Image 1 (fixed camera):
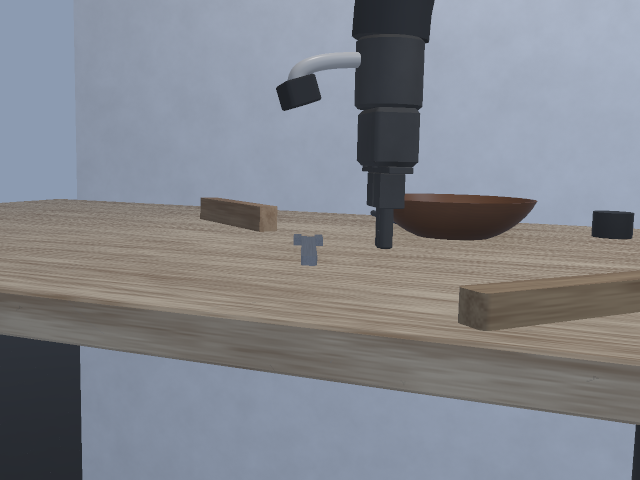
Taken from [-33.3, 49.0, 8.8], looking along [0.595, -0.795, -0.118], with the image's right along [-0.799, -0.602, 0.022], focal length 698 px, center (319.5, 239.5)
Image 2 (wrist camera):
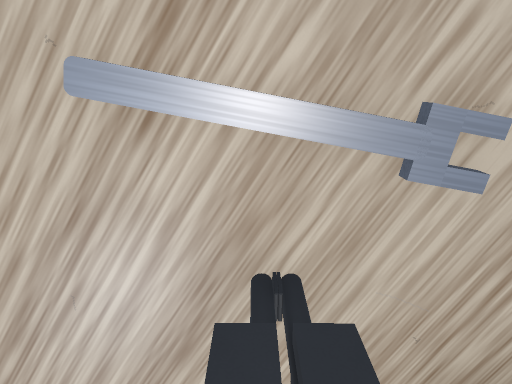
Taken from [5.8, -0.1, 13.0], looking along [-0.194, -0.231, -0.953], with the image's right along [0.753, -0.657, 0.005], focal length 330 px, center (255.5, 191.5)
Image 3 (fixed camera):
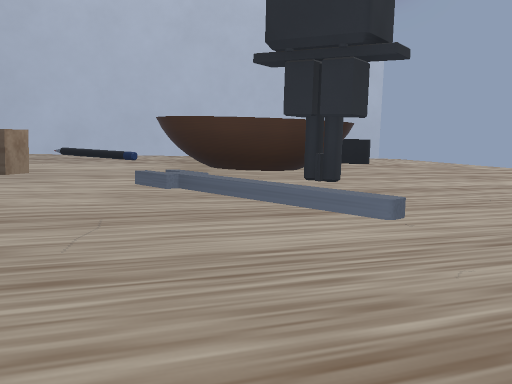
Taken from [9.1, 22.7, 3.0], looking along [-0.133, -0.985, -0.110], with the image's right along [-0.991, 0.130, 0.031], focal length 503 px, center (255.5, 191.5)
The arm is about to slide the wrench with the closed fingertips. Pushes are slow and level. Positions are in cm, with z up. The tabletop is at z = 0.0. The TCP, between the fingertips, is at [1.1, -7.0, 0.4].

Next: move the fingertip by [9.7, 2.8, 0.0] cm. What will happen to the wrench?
It slides, and turns counterclockwise by about 25° (seen from above).

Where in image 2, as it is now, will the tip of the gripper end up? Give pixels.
[432, 78]

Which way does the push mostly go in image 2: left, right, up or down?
up

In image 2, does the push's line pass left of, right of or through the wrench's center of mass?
Right of it
